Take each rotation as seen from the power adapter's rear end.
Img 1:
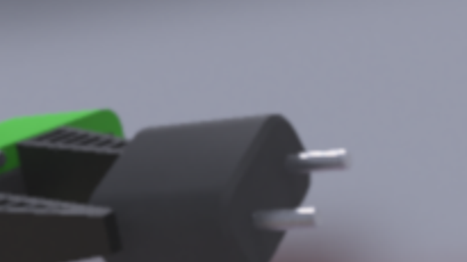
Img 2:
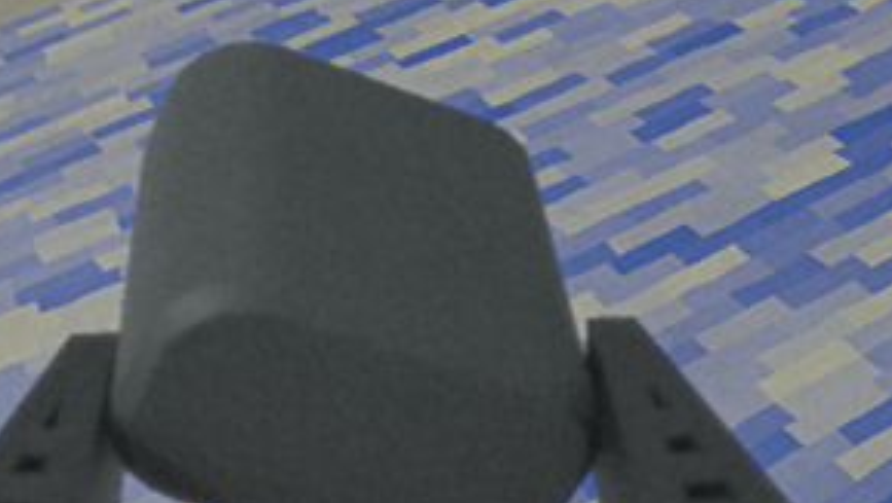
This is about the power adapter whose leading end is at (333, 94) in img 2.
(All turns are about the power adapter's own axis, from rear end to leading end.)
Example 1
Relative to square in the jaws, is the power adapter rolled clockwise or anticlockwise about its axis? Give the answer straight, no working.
clockwise
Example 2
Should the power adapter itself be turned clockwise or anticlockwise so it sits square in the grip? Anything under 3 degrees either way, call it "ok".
anticlockwise
